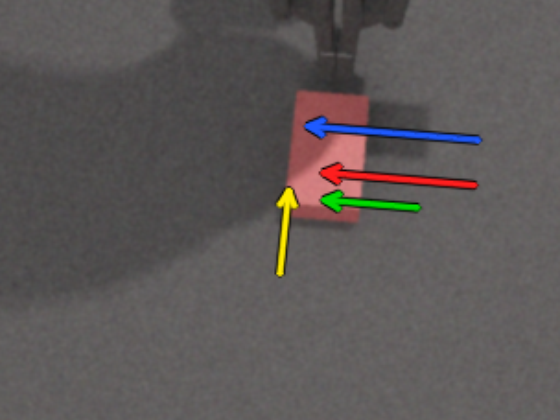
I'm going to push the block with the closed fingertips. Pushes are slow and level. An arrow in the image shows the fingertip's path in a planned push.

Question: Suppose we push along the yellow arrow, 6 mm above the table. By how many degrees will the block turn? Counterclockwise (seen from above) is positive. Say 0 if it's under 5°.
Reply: -12
